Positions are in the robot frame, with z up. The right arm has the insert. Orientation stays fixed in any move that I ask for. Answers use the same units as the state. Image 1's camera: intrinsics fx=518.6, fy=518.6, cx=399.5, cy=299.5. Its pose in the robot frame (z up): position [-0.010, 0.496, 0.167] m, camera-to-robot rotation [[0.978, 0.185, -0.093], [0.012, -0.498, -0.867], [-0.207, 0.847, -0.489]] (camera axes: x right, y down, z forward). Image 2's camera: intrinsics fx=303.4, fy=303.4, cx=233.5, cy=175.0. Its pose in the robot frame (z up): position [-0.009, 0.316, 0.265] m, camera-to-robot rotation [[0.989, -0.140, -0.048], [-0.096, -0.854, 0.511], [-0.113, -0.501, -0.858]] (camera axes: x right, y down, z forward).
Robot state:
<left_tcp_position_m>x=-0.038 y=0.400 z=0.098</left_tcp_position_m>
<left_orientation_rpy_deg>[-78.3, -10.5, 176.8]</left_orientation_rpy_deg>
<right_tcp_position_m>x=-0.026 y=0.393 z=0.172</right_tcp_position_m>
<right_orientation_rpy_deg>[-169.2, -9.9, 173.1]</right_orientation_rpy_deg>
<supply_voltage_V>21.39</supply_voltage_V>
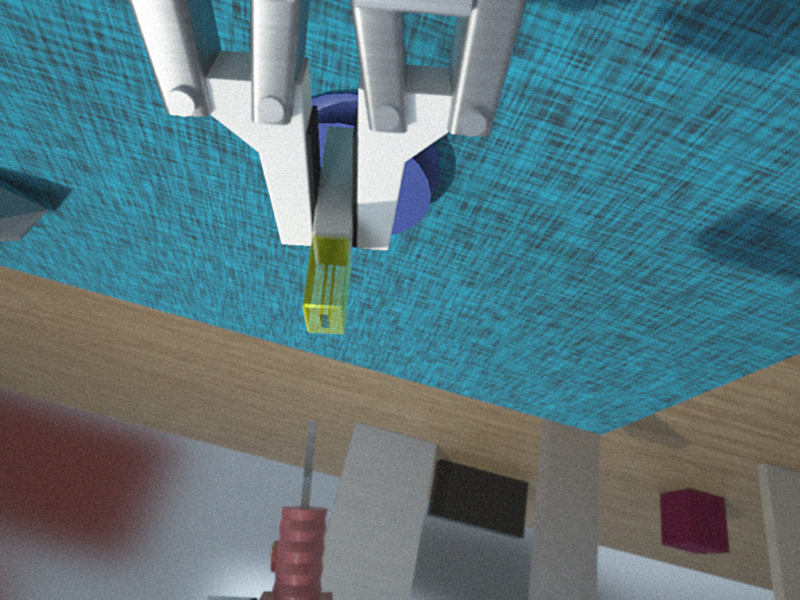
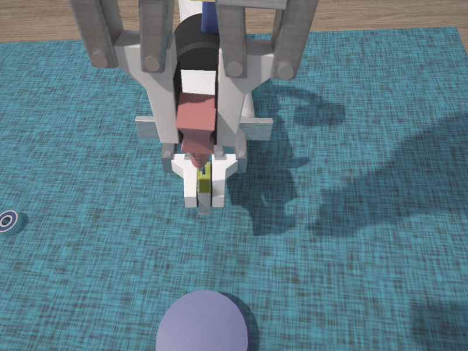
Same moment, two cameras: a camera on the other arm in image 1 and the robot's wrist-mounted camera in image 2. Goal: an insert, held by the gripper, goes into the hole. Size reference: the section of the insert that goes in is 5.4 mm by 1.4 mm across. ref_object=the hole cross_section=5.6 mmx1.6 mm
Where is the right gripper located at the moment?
x=-0.026 y=0.393 z=0.172
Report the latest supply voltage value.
21.39 V
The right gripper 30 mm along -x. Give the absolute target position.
x=-0.056 y=0.393 z=0.172
